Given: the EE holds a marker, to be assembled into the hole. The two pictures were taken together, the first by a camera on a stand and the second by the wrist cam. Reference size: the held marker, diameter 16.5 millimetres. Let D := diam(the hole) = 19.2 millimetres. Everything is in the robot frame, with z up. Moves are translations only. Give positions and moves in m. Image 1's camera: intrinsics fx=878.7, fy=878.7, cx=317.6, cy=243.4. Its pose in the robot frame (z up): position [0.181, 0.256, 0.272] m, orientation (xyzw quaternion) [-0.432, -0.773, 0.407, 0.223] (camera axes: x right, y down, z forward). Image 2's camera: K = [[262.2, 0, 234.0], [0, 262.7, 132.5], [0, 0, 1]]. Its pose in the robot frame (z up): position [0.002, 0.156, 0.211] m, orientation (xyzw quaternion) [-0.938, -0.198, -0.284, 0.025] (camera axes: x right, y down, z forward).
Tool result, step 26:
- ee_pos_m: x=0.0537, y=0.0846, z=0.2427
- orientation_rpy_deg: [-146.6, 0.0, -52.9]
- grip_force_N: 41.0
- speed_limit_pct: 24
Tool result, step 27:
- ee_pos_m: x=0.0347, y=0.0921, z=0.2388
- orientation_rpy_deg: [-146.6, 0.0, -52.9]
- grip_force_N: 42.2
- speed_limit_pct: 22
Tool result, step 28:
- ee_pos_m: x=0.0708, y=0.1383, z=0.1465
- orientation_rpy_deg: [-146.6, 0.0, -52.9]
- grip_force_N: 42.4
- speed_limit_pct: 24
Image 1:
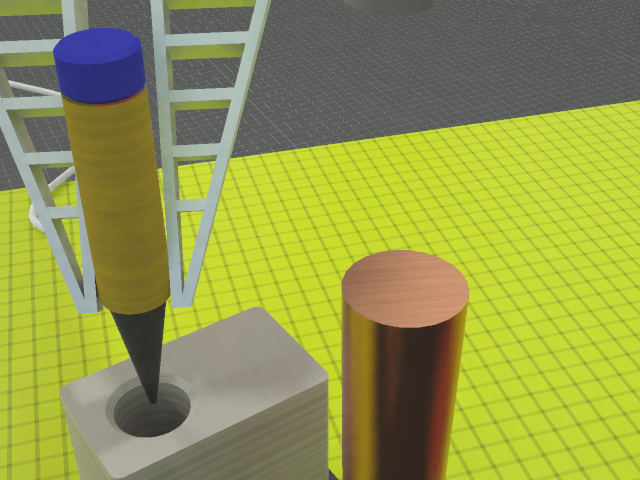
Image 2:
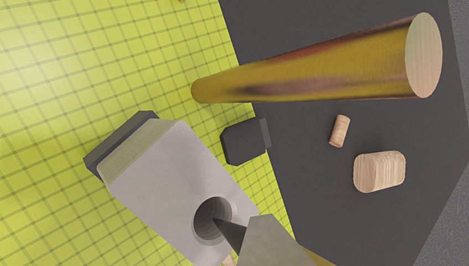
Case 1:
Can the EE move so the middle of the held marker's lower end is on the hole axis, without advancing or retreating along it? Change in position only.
x=0.0008, y=0.0001, z=0.0000
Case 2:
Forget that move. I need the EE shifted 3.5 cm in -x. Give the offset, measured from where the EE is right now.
x=-0.0350, y=0.0000, z=0.0000
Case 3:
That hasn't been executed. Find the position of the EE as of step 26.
x=0.0537, y=0.0846, z=0.2427
